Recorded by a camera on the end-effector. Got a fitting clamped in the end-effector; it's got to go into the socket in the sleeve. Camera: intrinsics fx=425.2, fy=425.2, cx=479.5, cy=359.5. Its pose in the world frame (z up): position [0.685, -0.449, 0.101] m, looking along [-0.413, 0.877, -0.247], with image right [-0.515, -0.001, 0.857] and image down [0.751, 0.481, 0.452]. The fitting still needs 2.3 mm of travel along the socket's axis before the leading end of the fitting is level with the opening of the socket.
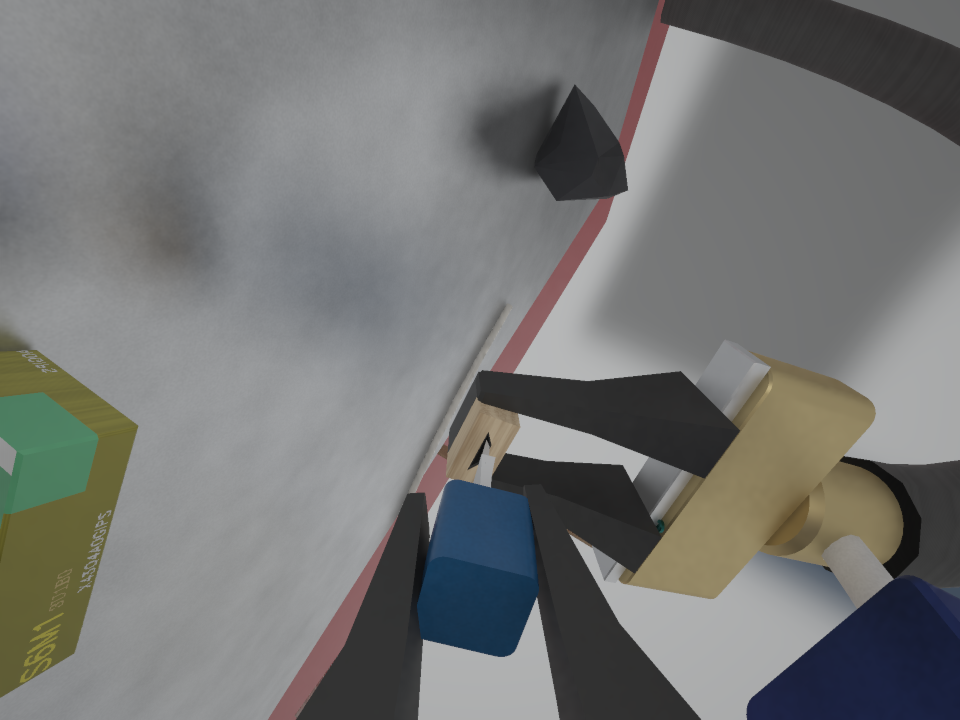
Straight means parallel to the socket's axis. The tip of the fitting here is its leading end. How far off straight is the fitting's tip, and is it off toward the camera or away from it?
8°, away from the camera

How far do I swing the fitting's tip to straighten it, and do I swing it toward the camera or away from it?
8°, toward the camera

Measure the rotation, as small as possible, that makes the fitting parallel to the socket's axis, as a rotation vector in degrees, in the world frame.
[-6, -3, 5]

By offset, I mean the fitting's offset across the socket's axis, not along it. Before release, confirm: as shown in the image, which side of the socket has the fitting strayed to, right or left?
Right

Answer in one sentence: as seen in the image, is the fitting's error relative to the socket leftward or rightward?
Its error is rightward.

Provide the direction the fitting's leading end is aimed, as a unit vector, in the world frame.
[-0.66, 0.67, -0.34]

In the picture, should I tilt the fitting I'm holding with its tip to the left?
Yes

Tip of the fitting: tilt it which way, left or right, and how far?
4° to the left

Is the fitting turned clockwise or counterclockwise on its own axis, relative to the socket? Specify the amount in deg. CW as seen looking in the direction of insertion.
10° counterclockwise

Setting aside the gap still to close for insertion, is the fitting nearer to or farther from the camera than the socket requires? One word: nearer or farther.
nearer

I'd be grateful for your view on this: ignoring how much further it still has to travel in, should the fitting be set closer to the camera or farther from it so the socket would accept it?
farther

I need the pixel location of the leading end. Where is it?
x=484, y=453

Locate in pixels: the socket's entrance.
x=482, y=452

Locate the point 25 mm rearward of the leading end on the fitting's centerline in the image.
x=480, y=508

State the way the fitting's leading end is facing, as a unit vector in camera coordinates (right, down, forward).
[0.05, -0.32, 0.95]

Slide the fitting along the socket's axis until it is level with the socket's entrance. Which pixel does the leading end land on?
x=484, y=449

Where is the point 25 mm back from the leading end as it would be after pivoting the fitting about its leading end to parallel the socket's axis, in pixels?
x=487, y=519

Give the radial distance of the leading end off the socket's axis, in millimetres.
2
